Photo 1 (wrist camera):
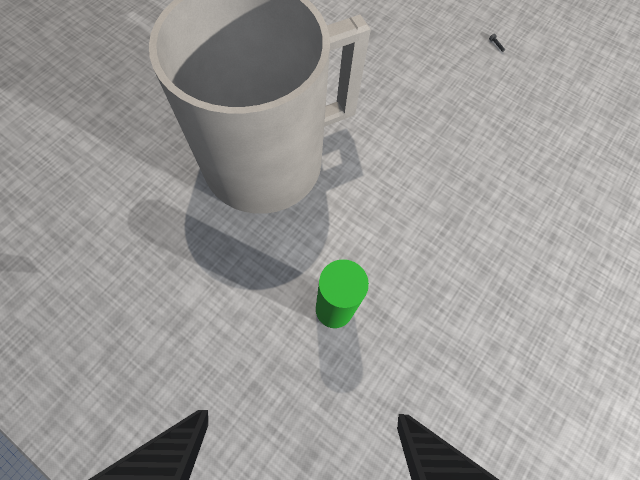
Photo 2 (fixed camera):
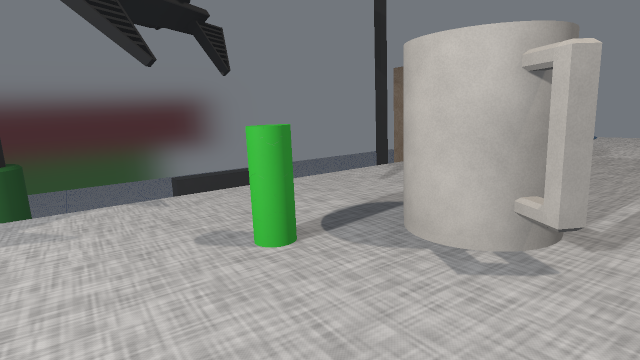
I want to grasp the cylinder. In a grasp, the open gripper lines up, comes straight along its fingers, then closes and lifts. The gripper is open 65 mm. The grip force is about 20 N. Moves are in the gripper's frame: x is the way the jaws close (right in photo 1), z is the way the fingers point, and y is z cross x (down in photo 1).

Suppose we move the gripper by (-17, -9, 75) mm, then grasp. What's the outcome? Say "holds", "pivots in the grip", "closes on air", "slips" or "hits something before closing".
hits something before closing

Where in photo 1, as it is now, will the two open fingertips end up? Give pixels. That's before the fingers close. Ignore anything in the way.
(211, 304) and (337, 307)

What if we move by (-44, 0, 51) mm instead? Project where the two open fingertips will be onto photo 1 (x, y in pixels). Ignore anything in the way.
(139, 339) and (280, 343)

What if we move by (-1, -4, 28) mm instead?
(224, 362) and (383, 366)
